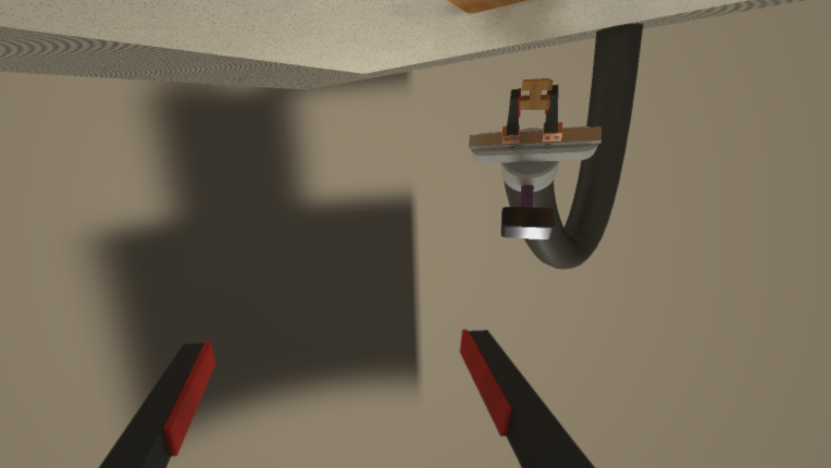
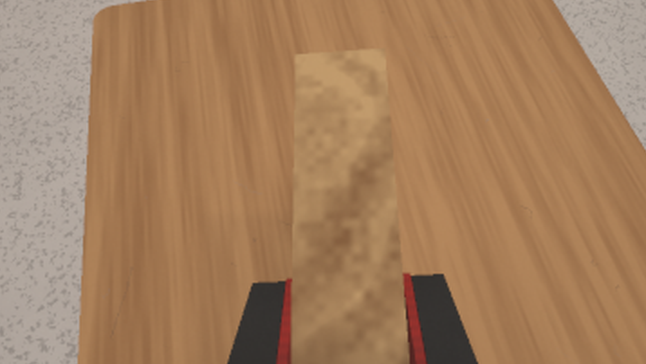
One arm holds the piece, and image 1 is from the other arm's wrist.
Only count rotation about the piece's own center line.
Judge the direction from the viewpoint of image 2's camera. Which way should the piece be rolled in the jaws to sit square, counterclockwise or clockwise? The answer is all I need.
Clockwise

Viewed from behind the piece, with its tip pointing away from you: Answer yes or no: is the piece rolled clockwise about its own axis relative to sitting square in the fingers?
No

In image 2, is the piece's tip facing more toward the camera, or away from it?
Away

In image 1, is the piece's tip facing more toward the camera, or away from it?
Toward
